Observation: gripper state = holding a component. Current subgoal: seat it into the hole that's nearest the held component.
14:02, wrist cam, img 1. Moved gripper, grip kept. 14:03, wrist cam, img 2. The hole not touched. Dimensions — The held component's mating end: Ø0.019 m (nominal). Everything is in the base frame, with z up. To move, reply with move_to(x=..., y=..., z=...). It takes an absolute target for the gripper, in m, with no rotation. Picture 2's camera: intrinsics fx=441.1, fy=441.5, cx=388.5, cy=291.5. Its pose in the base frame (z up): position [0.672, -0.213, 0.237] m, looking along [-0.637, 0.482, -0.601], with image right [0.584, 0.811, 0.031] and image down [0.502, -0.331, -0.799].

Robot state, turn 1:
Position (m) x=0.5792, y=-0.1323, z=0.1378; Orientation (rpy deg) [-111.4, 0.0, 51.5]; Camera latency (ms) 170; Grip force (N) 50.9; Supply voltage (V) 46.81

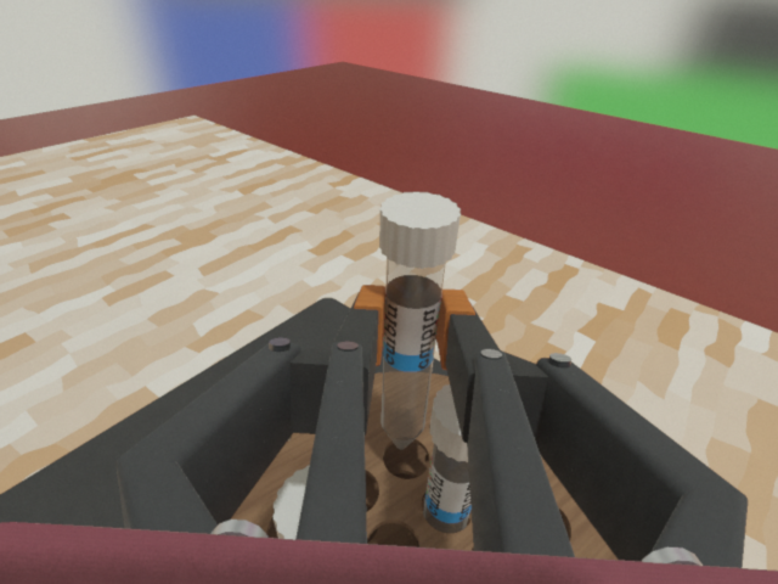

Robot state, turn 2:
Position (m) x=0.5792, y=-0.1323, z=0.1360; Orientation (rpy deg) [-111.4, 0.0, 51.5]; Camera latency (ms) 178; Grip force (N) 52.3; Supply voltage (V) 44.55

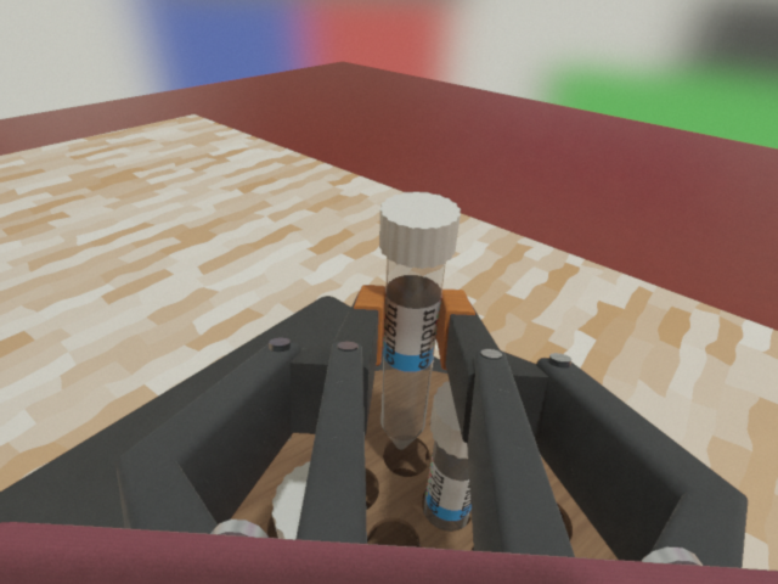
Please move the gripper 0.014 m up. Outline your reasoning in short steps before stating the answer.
Now at x=0.5792, y=-0.1323, z=0.1360
Move by x=0.0000, y=0.0000, z=0.0140
x: 0.5792 + 0.0000 = 0.5792
y: -0.1323 + 0.0000 = -0.1323
z: 0.1360 + 0.0140 = 0.1500
So: move_to(x=0.5792, y=-0.1323, z=0.1500)
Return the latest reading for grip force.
52.3 N
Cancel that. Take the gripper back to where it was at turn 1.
move_to(x=0.5792, y=-0.1323, z=0.1378)
